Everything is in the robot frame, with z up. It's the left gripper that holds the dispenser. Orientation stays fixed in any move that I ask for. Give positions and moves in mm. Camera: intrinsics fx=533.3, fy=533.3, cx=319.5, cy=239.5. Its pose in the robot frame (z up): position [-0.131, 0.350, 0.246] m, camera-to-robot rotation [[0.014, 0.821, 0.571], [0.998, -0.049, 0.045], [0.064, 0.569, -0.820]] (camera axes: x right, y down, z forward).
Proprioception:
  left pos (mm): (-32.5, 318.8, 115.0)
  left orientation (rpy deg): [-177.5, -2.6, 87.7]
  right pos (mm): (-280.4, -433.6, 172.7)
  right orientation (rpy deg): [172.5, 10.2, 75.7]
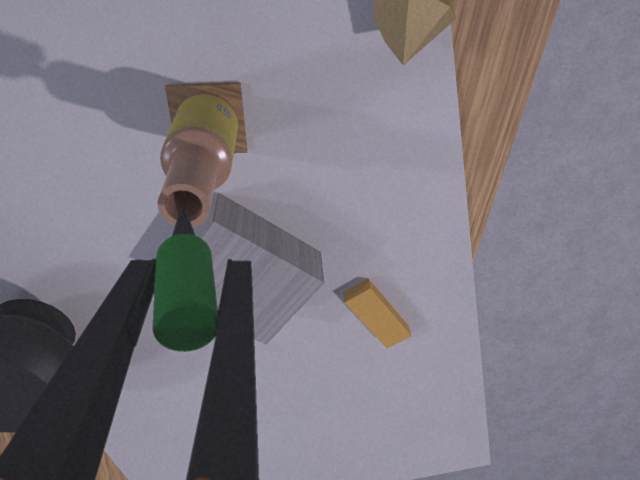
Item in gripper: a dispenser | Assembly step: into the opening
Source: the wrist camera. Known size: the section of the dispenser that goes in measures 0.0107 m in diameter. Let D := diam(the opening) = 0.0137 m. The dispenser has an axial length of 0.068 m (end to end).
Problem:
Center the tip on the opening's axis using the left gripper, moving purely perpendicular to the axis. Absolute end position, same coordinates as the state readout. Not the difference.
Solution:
(-32.5, 318.8, 115.0)
